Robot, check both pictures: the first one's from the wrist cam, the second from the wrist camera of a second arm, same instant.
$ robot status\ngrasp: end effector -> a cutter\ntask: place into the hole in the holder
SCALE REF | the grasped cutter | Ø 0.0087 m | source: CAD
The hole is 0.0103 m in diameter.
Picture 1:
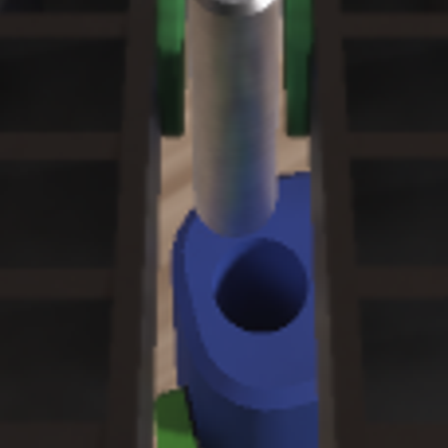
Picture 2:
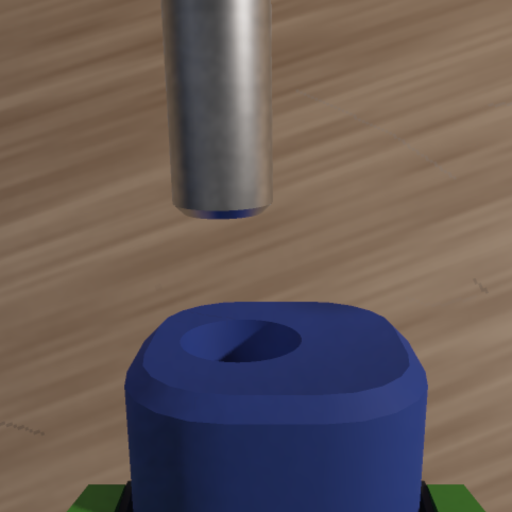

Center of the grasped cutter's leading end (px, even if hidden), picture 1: (235, 200)
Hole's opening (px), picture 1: (260, 284)
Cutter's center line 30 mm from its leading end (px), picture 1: (234, 48)
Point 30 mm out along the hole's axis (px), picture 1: (263, 136)
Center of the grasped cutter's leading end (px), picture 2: (223, 211)
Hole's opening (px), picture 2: (241, 339)
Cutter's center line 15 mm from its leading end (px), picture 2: (217, 26)
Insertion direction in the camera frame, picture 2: [0.00, 0.96, 0.27]
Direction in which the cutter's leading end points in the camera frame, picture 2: [0.01, 0.95, 0.30]
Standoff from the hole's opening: 10 mm
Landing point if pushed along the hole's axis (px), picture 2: (225, 321)
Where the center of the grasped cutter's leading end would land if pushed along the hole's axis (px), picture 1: (235, 247)

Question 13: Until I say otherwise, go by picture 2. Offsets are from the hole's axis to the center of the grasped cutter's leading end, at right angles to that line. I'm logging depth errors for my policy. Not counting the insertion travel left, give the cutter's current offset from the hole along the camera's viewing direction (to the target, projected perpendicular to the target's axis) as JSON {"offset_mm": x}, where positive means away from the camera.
{"offset_mm": 5}

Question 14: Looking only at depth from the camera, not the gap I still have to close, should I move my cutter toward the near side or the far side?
Toward the near side.

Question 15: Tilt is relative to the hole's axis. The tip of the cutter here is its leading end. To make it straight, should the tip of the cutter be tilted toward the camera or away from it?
The tip should be tilted 2° toward the camera.

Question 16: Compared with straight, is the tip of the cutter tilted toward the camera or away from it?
The tip is tilted 2° away from the camera.

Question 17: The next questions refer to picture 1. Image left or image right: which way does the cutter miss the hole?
Image left
